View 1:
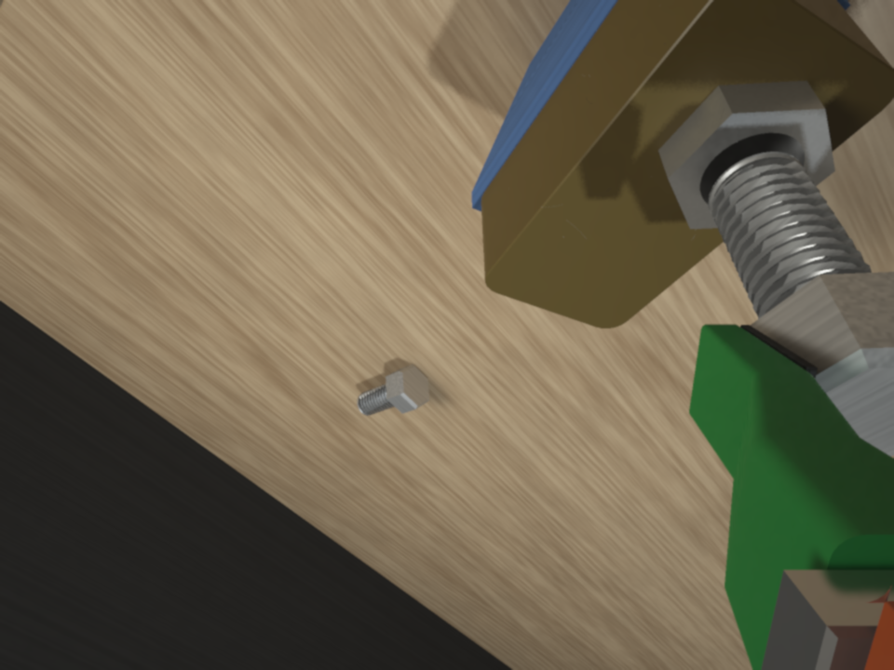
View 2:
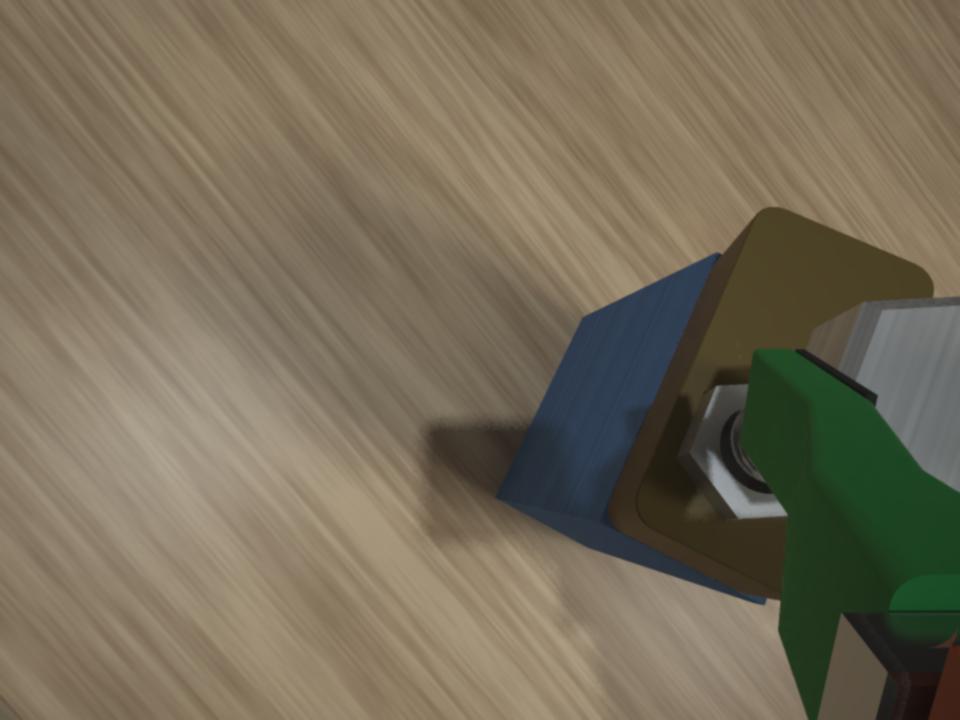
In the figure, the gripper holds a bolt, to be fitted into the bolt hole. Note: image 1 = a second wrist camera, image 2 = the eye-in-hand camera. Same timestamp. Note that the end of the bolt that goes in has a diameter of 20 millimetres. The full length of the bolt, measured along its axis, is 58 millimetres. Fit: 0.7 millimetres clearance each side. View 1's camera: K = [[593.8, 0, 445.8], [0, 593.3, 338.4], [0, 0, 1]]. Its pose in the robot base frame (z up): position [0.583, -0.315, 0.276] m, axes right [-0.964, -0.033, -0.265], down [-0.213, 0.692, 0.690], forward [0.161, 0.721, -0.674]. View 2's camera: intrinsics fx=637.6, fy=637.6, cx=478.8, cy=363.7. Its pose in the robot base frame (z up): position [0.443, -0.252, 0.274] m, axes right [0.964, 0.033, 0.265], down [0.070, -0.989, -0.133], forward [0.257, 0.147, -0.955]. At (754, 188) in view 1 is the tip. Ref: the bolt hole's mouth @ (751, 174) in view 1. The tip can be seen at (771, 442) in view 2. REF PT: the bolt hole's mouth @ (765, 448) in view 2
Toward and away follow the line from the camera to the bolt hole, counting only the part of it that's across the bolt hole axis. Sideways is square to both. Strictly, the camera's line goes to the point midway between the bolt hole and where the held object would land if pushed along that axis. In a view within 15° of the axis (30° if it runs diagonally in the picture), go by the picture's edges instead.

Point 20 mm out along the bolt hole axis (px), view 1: (781, 238)
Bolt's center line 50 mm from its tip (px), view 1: (854, 375)
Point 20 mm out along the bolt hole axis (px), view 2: (807, 433)
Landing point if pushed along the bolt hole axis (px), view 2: (764, 444)
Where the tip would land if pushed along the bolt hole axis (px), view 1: (749, 178)
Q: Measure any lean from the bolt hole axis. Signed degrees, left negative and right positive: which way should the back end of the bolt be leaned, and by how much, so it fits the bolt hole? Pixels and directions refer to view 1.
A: -1.9°
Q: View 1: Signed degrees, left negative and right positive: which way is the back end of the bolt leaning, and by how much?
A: +1.9°
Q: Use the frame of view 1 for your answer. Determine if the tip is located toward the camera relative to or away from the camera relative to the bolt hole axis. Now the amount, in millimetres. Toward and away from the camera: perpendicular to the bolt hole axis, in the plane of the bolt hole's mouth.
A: Away, 0.7 mm
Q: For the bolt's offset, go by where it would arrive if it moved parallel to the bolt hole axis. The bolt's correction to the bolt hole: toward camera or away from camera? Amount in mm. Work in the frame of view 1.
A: Toward camera, 0.7 mm.
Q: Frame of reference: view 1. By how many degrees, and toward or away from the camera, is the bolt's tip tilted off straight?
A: 2.3 degrees, away from the camera.
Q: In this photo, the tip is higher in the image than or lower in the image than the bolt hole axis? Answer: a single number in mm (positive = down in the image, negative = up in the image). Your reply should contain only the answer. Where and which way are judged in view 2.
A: -0.8
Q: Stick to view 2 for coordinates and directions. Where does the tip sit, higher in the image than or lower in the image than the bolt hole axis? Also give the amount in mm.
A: Higher, 0.8 mm
